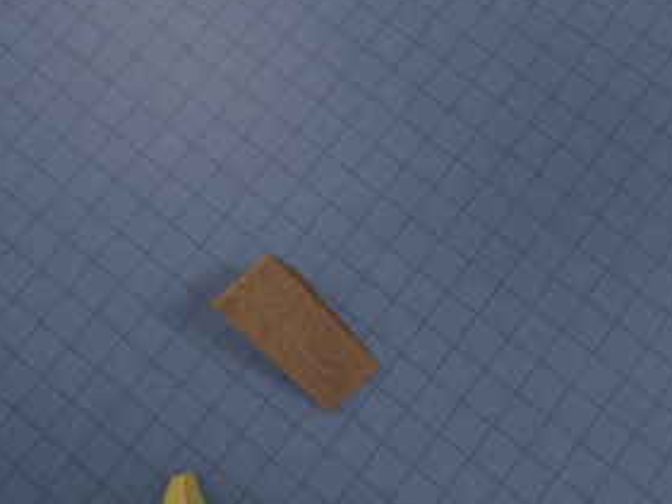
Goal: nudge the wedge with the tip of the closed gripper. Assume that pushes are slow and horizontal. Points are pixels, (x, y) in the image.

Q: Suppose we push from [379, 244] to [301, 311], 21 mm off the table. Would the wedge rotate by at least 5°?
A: No
